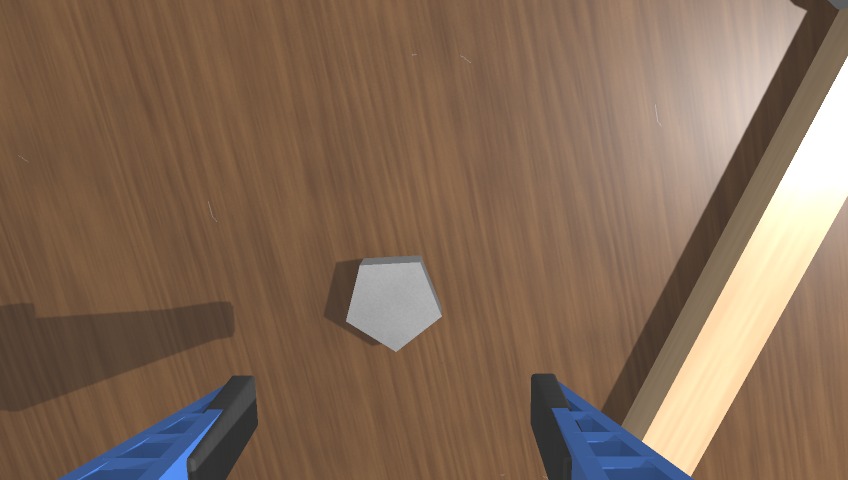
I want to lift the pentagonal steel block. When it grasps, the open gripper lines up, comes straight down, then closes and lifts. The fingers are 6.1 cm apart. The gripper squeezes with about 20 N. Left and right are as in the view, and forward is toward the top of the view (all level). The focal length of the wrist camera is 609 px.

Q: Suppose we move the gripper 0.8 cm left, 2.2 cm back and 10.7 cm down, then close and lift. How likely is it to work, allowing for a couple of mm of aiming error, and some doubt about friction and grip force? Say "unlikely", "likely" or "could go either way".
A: could go either way
